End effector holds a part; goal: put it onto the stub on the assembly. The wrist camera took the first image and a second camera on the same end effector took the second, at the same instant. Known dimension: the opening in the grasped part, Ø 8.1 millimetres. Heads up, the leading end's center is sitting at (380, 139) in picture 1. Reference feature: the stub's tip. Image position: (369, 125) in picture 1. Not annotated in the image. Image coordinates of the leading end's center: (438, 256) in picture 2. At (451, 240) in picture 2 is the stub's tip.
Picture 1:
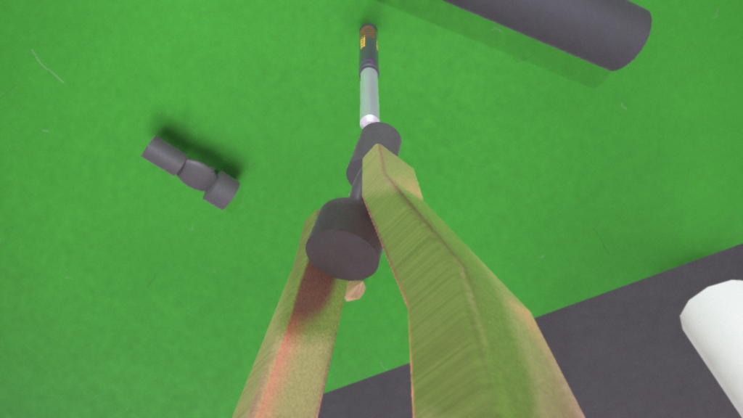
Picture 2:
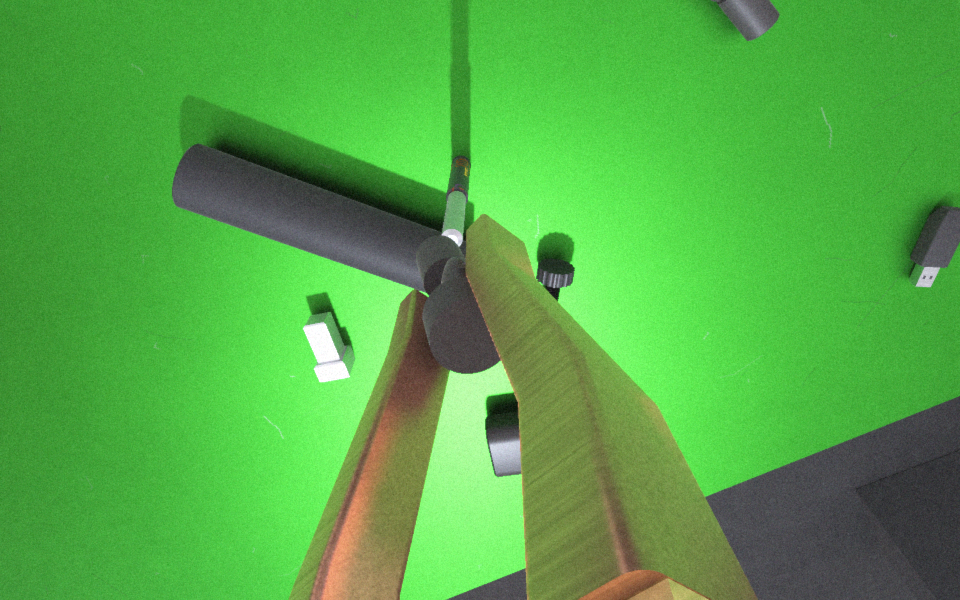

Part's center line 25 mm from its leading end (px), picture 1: (365, 185)
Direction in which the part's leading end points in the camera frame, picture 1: [0.21, -0.68, 0.70]
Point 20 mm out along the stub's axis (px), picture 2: (448, 266)
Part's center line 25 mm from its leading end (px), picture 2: (451, 286)
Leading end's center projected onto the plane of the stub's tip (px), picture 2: (440, 243)
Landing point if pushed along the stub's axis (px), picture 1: (380, 123)
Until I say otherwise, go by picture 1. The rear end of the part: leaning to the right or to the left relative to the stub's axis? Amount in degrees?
12.7 degrees left
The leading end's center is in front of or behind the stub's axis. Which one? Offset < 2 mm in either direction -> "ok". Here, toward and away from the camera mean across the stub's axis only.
ok
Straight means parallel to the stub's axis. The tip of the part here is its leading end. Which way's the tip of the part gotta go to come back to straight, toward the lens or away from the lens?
Away
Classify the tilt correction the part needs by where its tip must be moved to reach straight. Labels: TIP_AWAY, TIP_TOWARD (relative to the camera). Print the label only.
TIP_AWAY
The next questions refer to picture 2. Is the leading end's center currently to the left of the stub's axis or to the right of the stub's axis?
Left
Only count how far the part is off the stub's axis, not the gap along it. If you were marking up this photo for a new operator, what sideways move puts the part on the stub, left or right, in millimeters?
Right, 3.6 mm
